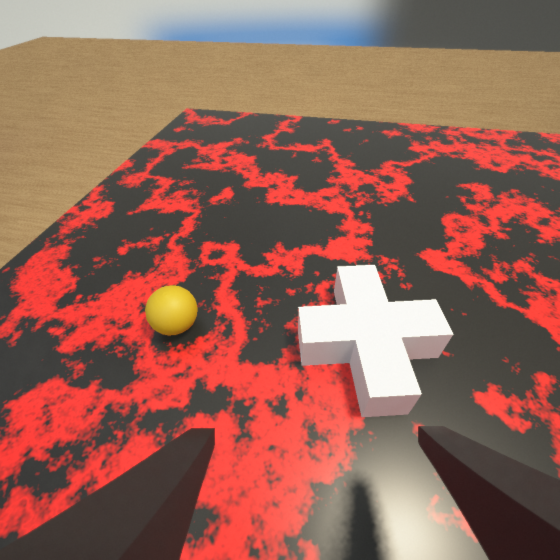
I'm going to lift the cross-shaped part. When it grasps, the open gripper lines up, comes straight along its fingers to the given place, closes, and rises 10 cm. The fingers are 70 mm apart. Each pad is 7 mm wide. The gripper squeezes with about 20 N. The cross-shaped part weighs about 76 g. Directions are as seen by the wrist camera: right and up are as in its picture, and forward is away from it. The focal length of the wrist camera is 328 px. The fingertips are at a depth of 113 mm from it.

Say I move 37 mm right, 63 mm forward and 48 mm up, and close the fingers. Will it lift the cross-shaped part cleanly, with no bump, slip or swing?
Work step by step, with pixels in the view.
Open fingertips: [306, 291] and [437, 289]
Their height above the table: 41 mm
Way in: clear.
Between the pads: nothing. They close 20 mm to the side of it.
Answer: No.

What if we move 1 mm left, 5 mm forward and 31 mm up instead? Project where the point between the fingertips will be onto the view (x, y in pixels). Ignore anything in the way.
[312, 342]

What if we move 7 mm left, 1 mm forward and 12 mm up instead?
[296, 399]
